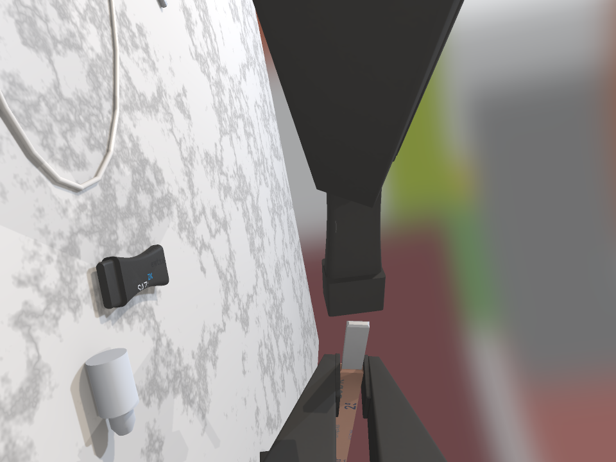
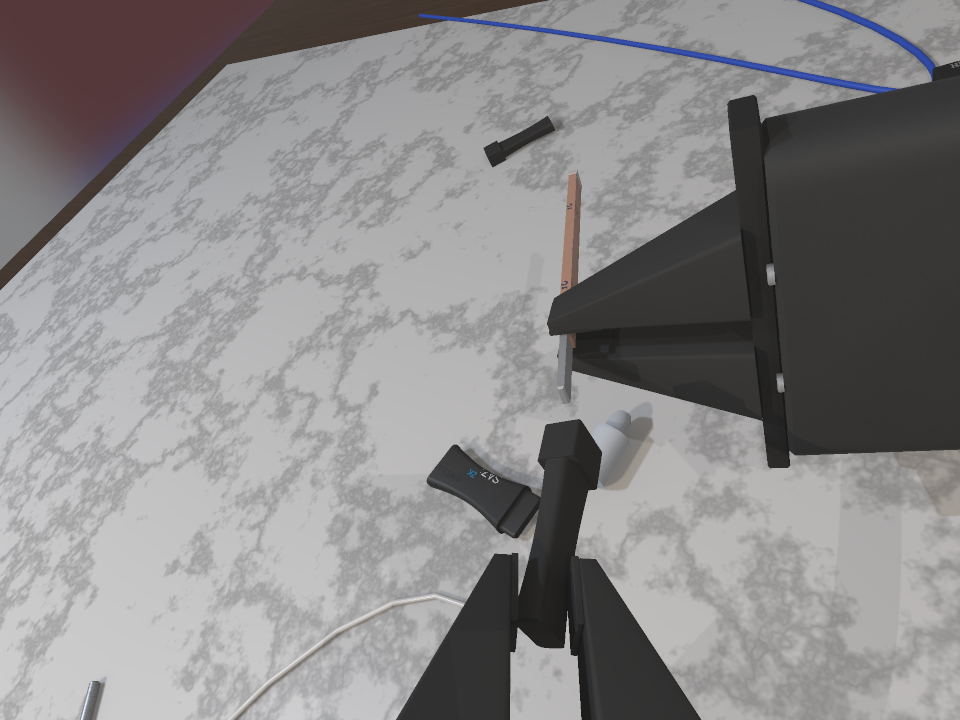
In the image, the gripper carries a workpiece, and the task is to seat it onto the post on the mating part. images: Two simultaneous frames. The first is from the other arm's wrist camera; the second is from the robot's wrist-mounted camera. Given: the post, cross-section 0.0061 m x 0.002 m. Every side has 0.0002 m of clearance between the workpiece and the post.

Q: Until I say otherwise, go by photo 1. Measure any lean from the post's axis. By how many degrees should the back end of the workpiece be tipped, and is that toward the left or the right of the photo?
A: 5°, toward the right.

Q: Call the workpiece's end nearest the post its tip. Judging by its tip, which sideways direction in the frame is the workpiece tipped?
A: Right

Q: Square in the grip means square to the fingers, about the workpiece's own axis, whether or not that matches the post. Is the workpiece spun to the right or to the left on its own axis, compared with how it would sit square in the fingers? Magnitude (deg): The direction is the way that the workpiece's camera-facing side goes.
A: right, 31°

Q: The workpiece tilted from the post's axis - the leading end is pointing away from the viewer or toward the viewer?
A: toward

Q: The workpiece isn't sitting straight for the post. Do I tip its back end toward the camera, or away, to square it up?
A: Toward

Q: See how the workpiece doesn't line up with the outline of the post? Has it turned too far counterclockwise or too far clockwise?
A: counterclockwise

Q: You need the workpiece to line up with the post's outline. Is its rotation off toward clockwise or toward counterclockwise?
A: It's off toward counterclockwise.

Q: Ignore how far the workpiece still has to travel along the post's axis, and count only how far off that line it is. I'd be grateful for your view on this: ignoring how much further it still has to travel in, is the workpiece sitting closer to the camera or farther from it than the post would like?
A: closer

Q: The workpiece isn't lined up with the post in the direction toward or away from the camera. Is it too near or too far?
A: Too near
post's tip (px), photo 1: (358, 323)
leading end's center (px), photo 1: (352, 301)
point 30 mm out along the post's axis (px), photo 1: (370, 244)
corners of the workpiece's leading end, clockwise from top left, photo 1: (322, 291), (374, 285), (384, 311), (328, 318)
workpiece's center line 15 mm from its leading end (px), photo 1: (352, 253)
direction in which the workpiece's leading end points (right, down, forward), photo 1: [0.05, 0.83, 0.56]
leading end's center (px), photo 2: (574, 438)
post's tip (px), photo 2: (563, 396)
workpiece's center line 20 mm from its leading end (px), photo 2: (561, 509)
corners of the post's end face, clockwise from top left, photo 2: (558, 389), (562, 388), (568, 403), (564, 403)
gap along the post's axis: 12.5 mm
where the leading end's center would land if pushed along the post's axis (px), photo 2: (575, 402)
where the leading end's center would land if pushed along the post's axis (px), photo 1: (348, 330)

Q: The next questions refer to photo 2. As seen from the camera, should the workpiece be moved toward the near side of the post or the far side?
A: near

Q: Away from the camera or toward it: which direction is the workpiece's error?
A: Away from the camera.
